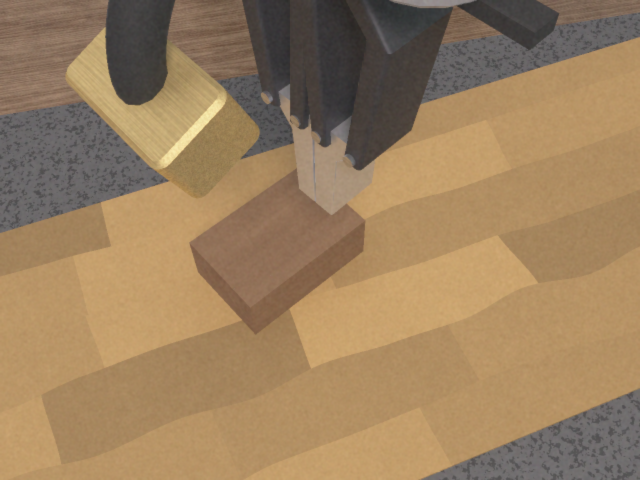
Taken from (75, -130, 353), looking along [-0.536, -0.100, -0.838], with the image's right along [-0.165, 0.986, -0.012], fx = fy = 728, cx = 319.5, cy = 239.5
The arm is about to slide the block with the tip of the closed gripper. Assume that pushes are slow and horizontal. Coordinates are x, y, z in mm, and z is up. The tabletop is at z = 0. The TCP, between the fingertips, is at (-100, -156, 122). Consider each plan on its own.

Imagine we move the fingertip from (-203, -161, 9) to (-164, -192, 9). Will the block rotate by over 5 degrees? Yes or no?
Yes

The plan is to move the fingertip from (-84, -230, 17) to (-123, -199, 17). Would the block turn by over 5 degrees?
No

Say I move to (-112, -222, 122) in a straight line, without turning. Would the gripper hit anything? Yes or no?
No

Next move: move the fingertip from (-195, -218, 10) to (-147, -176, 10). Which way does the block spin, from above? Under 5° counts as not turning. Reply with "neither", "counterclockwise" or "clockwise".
clockwise

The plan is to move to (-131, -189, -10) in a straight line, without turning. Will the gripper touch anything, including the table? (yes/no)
yes

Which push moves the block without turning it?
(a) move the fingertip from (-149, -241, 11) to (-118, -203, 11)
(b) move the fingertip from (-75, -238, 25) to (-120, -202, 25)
(b)

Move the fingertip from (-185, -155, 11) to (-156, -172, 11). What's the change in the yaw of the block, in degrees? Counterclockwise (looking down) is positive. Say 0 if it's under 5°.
0

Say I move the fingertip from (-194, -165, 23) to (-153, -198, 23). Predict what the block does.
It slides, and turns counterclockwise by about 15° (seen from above).

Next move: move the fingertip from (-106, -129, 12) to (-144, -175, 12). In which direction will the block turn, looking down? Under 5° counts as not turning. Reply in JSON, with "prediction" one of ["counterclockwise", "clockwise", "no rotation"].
{"prediction": "counterclockwise"}
